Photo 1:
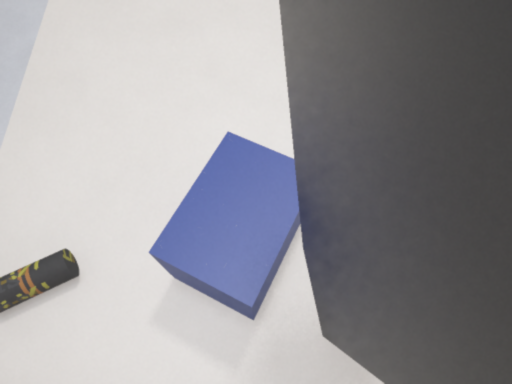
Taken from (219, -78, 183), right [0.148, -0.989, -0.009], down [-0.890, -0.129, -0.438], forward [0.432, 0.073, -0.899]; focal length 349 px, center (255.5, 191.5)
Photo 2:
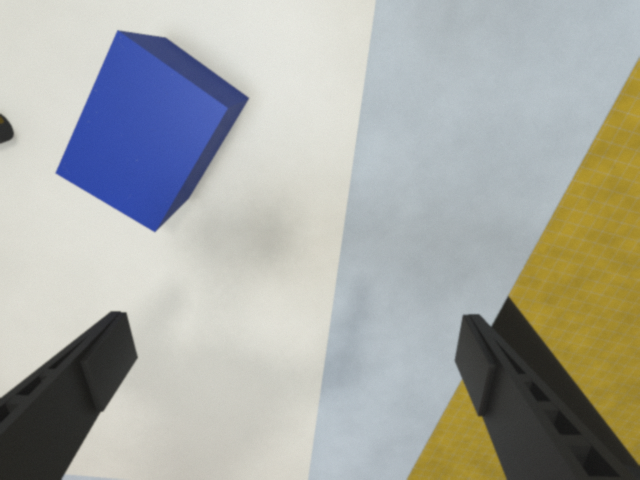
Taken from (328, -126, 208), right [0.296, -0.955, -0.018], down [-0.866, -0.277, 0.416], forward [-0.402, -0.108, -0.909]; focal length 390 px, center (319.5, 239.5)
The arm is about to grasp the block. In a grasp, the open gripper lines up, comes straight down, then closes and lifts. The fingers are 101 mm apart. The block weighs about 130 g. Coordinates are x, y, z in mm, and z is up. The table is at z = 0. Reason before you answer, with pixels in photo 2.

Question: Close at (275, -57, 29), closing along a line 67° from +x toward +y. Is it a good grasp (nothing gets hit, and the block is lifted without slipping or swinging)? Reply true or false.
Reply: Open fingertips: (41, 53) and (237, 202)
Their height above the table: 29 mm
Way in: clear.
The fingers overlap it by 18 mm from their tips.
Width at the pads: 47 mm
Once gripped, the pads press on it head-on.
Weight: about 130 g
Center of mass: (160, 132), 2 mm horizontally from the middle of where it's gripped
The pads can hold that.
Answer: true
